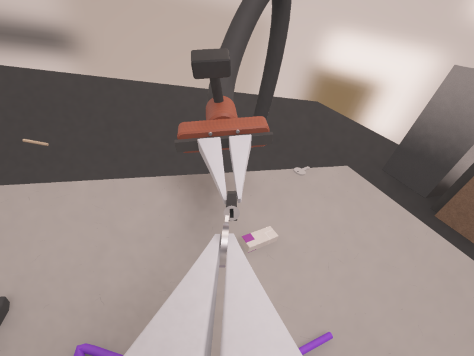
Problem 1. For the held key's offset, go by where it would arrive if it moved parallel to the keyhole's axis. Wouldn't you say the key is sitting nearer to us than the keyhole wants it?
Yes
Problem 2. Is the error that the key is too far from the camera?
No
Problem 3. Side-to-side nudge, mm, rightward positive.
3.6 mm
